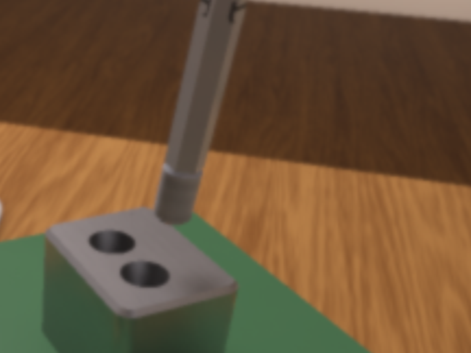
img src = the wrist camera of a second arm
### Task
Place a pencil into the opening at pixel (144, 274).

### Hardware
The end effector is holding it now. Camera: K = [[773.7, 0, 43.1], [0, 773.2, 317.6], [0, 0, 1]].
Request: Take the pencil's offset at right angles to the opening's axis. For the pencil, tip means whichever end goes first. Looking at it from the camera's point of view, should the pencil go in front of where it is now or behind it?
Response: front
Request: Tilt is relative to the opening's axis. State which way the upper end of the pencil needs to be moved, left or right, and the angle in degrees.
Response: Left, 5 degrees
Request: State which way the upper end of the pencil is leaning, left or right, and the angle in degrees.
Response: Right, 5 degrees
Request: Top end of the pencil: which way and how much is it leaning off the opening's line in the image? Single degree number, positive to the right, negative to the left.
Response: 5°
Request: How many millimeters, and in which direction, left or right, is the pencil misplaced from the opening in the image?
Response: 4 mm, right
